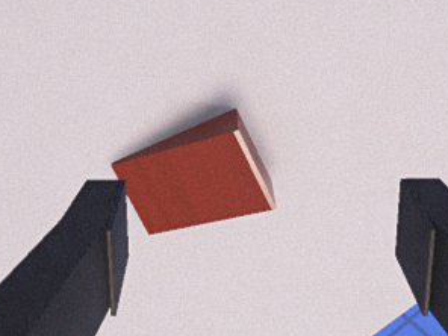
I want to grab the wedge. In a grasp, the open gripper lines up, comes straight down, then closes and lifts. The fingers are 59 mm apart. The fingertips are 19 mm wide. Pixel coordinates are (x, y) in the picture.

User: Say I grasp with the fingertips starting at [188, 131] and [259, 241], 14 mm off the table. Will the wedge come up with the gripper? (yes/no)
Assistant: yes
